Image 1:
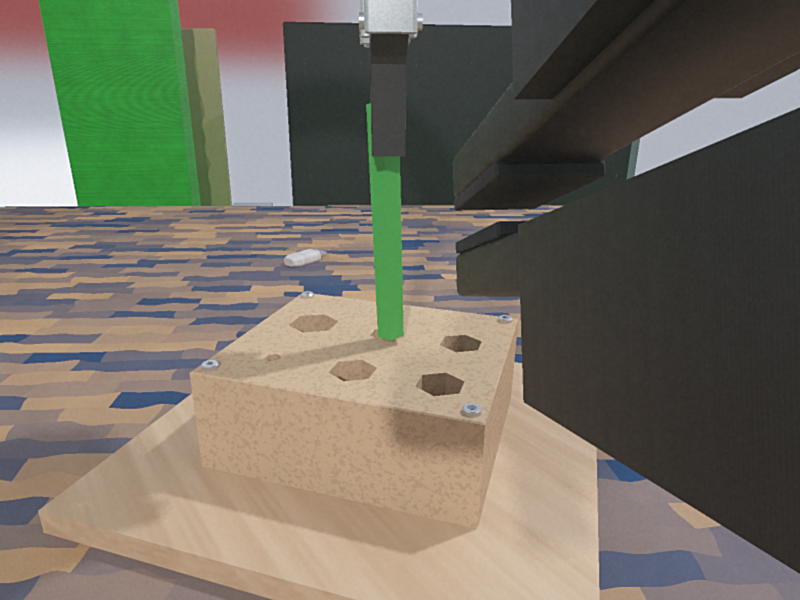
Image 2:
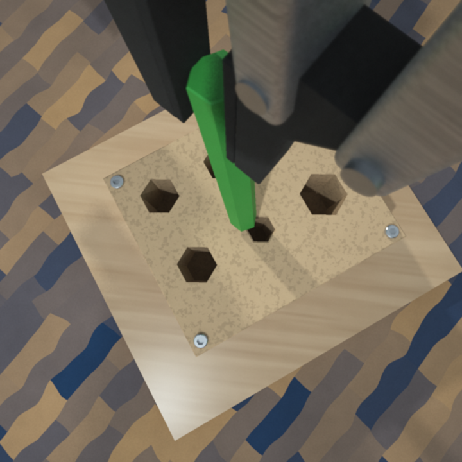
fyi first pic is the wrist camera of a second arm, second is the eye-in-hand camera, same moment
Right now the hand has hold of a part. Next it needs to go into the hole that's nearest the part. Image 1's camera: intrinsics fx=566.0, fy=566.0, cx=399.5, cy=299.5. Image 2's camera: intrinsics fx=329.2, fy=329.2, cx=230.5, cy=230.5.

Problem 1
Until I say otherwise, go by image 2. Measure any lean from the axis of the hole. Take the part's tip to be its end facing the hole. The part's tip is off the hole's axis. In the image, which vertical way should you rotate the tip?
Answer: Up
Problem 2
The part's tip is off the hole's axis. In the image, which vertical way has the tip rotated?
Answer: Down
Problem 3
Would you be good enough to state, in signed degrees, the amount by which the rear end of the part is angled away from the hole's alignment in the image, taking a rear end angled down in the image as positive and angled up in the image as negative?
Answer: -7°
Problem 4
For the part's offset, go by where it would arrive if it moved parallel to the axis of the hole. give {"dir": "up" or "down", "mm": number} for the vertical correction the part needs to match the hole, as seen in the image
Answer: {"dir": "down", "mm": 4.2}
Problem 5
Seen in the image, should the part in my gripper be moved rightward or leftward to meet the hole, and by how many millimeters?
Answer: Rightward, 8.5 mm
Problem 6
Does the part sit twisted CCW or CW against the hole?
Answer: It sits twisted 21° CCW.
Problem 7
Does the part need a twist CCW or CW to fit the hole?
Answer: It needs a 21° twist CW.
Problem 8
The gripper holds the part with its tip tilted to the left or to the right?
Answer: The tip is tilted to the right.
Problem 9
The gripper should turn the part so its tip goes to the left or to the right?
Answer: So the tip goes to the left.
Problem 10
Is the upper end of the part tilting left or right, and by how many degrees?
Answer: Left, 5 degrees
